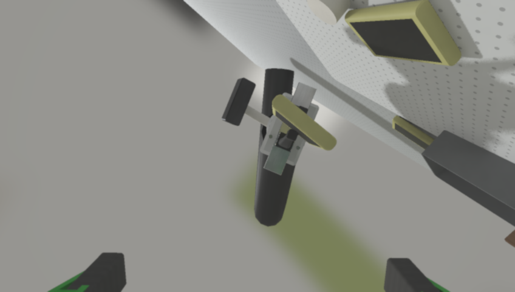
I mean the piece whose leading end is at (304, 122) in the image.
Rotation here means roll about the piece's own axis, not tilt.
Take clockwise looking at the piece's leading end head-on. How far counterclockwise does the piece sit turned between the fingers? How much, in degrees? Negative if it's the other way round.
-17

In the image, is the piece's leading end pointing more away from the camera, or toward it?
toward

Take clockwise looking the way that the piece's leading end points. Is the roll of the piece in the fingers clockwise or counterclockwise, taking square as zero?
counterclockwise

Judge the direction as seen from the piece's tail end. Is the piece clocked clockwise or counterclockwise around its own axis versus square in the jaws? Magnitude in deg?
counterclockwise, 17°
